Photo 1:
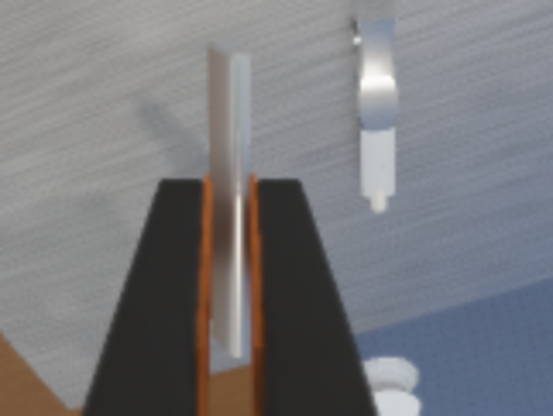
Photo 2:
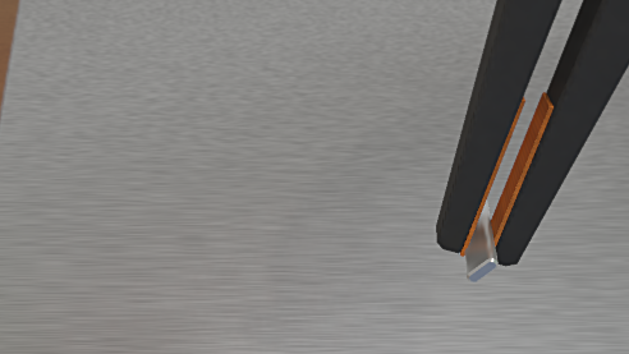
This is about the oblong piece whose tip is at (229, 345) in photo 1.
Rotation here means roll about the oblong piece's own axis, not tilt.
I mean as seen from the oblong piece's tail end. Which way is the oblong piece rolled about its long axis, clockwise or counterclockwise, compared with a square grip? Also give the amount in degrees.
Counterclockwise, 30 deg
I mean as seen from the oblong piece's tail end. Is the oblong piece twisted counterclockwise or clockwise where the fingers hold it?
Counterclockwise
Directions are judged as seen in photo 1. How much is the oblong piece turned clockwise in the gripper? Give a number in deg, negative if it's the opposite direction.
-30
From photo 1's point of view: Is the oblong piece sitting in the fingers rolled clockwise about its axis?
No
